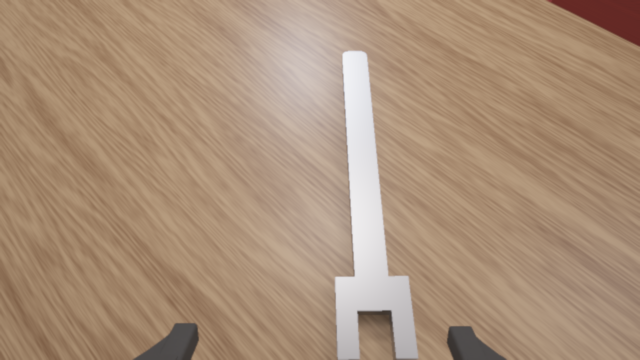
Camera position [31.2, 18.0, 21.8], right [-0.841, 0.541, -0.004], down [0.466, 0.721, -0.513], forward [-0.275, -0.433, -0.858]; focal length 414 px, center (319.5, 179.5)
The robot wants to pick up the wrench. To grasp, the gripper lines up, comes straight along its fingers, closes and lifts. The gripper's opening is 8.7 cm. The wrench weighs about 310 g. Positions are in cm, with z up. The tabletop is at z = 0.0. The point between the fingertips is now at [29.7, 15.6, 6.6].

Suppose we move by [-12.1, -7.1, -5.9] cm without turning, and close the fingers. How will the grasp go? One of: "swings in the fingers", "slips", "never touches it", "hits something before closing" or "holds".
hits something before closing

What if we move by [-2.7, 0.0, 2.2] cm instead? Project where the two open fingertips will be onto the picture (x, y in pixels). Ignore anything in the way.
[258, 270] and [529, 273]

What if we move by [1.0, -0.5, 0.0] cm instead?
[166, 336] and [416, 339]

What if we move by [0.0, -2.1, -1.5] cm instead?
[186, 293] and [402, 295]

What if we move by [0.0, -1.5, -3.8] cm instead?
[206, 318] and [401, 320]

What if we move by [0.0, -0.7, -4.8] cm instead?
[219, 339] and [409, 341]

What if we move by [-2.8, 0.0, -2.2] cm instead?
[273, 305] and [483, 307]
